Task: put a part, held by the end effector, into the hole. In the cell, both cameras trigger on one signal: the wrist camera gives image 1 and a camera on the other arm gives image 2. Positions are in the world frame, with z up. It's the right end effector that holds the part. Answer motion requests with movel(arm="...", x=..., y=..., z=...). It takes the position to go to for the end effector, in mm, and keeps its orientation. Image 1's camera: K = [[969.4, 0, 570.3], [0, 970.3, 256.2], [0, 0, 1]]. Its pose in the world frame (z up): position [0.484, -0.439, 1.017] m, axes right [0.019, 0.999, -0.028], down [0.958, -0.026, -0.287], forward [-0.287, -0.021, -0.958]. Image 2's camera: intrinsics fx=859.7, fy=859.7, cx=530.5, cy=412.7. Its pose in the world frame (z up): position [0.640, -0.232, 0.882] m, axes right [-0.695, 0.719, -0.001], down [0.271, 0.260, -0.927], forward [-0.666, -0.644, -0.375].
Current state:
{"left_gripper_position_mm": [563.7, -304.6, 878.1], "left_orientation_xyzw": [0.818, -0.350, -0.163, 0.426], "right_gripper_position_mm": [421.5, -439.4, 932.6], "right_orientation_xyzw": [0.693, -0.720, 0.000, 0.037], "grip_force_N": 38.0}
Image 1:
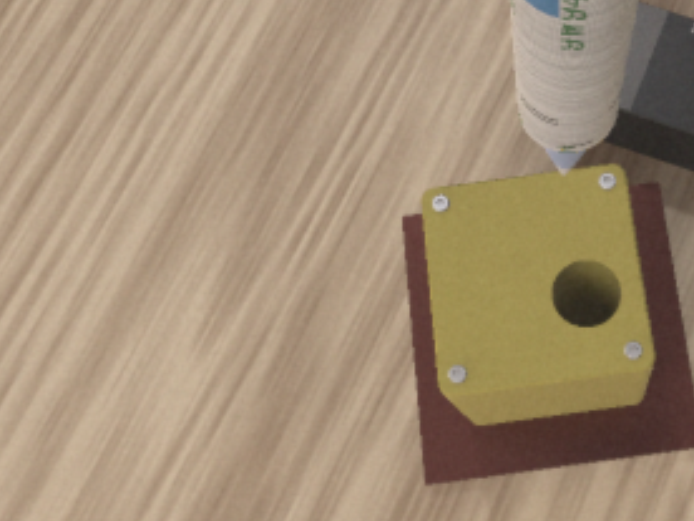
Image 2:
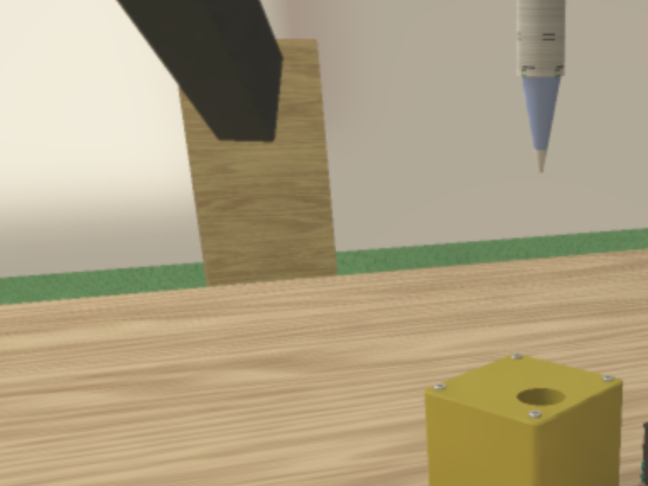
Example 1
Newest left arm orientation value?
[0.818, -0.350, -0.163, 0.426]
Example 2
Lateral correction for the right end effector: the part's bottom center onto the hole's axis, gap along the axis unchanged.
movel(arm="right", x=424.2, y=-436.3, z=932.6)
